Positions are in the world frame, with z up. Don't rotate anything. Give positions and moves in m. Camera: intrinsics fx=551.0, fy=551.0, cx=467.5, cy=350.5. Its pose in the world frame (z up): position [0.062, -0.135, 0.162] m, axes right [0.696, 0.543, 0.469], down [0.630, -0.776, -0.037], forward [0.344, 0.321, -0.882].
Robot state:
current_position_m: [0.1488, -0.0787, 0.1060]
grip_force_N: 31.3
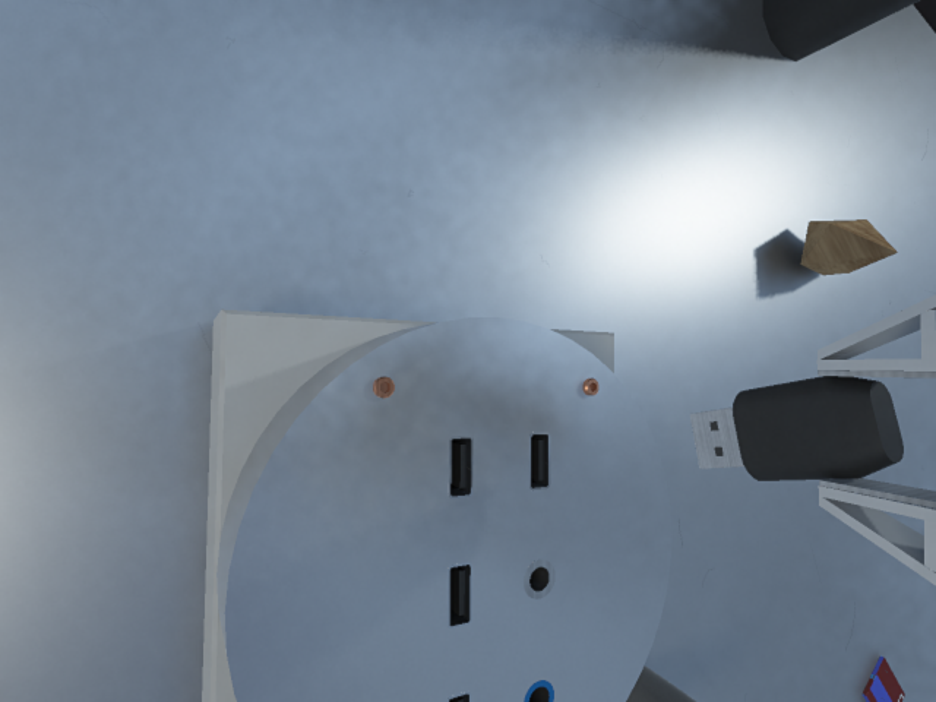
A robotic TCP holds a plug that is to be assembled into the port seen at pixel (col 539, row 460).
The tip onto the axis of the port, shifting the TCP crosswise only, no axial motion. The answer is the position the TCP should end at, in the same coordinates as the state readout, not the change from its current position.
[0.1328, -0.0989, 0.1060]
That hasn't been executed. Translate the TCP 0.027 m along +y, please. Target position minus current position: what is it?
[0.0000, 0.0270, 0.0000]
